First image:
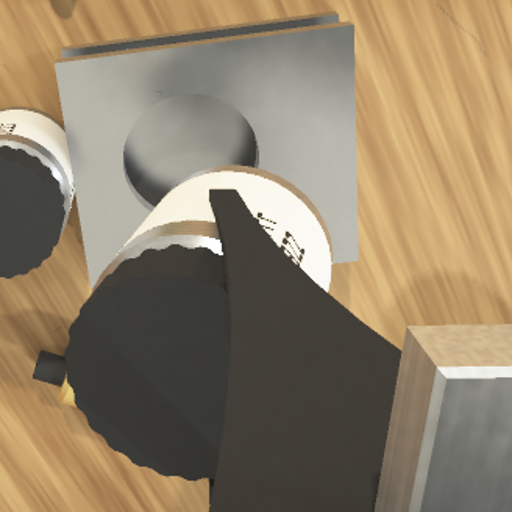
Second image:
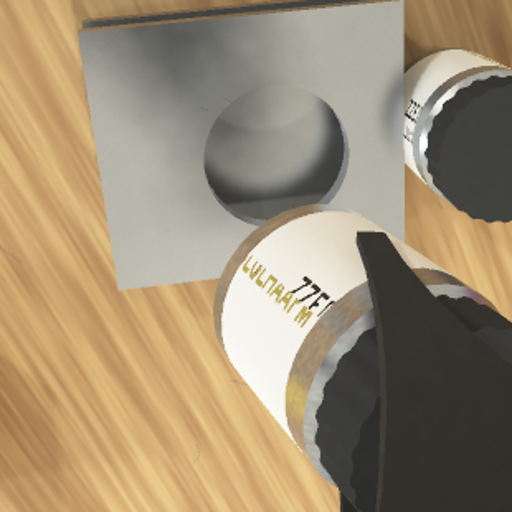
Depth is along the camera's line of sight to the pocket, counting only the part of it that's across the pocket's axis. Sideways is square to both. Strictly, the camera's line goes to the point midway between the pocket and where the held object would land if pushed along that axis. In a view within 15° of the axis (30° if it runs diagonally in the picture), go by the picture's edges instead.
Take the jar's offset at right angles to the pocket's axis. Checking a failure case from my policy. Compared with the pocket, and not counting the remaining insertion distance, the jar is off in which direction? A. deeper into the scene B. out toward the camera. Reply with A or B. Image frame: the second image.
A
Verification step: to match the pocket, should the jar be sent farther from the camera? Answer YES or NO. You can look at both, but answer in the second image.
NO
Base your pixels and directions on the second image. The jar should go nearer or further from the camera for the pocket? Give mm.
Nearer, 2 mm.
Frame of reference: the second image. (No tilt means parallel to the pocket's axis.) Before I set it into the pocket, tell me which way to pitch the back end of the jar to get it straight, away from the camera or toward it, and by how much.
Toward the camera by 8°
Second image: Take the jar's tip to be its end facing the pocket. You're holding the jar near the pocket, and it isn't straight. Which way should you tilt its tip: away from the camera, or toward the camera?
away
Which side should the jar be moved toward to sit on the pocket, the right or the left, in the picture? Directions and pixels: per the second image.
right
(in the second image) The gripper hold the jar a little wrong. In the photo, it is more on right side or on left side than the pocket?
Left side
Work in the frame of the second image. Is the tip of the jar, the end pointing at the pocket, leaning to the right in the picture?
No
